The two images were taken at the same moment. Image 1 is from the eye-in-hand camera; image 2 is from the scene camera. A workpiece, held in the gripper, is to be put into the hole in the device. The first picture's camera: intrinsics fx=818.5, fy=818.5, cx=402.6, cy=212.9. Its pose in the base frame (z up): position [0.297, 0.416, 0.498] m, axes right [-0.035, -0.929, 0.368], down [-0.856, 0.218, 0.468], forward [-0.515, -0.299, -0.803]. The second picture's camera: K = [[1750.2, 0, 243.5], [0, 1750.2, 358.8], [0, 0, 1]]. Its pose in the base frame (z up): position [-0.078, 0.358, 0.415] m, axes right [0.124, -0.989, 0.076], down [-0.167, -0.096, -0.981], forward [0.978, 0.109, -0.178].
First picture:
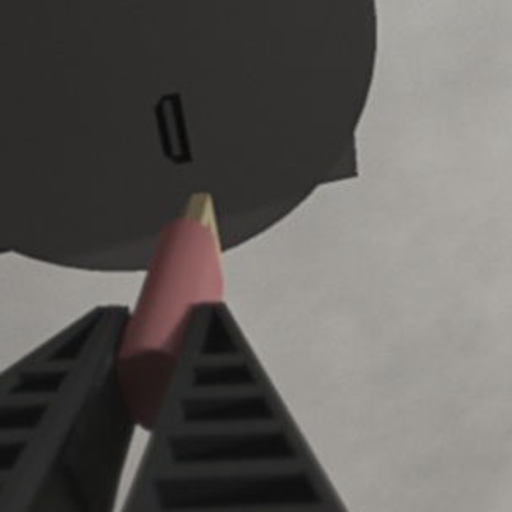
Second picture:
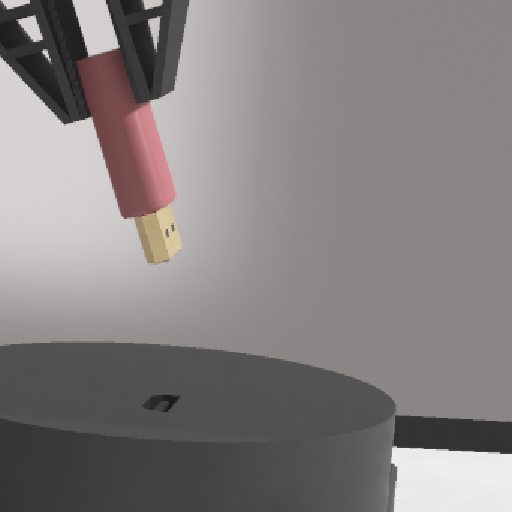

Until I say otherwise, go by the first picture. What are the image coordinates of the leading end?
[202, 228]

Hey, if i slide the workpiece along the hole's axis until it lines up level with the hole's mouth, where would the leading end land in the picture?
[178, 159]

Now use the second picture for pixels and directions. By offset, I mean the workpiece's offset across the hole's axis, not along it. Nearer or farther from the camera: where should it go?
farther

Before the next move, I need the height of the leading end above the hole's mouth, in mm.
27.5

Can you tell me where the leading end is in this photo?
[164, 256]

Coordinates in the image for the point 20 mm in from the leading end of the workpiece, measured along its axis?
[132, 147]

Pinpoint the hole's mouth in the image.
[160, 402]

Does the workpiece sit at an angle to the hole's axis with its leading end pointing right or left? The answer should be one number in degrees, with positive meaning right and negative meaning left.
20

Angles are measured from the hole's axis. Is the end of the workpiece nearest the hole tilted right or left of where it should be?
right

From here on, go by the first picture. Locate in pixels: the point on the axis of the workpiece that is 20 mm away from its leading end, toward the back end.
[180, 307]

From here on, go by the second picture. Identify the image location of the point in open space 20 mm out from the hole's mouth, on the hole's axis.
[167, 294]

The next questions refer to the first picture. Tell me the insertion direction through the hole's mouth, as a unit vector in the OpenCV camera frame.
[-0.37, -0.47, 0.80]

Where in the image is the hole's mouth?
[172, 130]

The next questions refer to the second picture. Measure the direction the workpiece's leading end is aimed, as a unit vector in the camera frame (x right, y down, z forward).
[0.27, 0.94, 0.20]

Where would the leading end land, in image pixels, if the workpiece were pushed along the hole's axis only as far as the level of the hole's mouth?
[154, 409]

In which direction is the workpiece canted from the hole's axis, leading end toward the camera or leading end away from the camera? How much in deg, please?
1 degree away

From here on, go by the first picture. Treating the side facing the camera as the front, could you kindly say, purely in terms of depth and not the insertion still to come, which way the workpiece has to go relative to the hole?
Toward the front

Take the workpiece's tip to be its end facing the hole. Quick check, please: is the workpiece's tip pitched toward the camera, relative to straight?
Yes

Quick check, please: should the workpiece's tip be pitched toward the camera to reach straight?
No

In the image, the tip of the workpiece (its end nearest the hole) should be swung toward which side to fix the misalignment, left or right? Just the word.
left

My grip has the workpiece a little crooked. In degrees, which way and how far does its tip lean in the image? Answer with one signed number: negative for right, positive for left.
-20°
